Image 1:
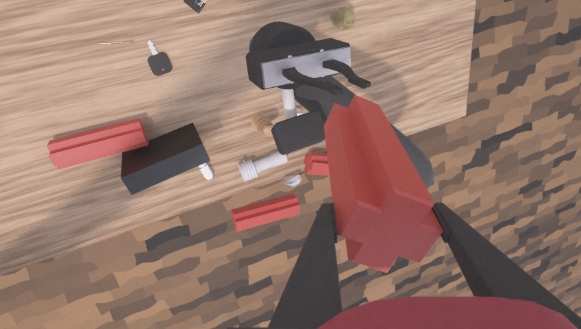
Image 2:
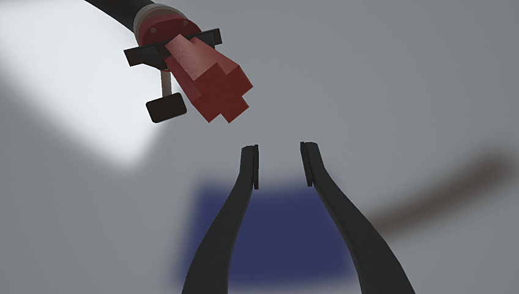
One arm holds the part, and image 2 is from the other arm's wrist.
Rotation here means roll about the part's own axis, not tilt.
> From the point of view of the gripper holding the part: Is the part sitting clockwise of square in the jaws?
Yes
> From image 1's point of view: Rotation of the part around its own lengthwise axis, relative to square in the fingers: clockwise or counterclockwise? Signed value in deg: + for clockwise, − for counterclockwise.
+23
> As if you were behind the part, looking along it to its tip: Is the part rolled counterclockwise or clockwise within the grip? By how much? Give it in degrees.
Clockwise, 23°
